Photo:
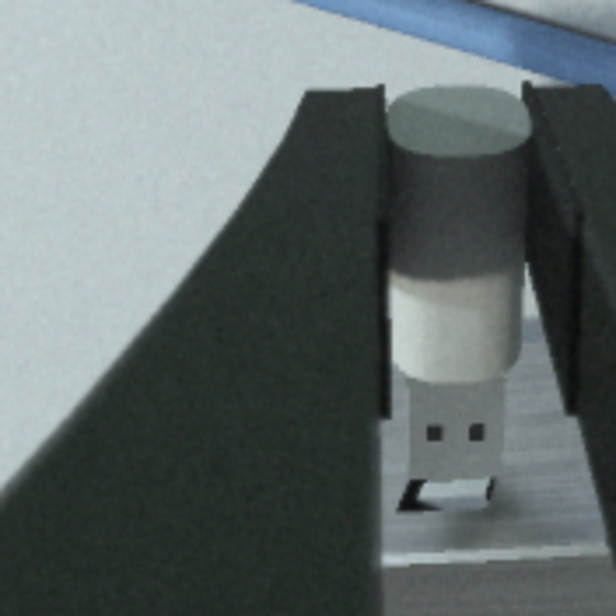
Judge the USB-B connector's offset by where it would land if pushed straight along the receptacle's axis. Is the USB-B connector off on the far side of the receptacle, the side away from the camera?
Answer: No
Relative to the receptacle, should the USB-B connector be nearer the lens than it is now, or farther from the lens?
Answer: Farther
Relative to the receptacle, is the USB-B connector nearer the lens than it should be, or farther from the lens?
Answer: Nearer
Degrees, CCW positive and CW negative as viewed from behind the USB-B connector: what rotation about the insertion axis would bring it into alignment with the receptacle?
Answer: -17°
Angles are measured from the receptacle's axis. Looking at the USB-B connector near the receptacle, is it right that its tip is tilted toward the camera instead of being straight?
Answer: No
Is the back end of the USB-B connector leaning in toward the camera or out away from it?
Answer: toward
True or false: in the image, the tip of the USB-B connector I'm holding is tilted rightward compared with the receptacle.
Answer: False
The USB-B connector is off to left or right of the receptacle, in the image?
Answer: Right
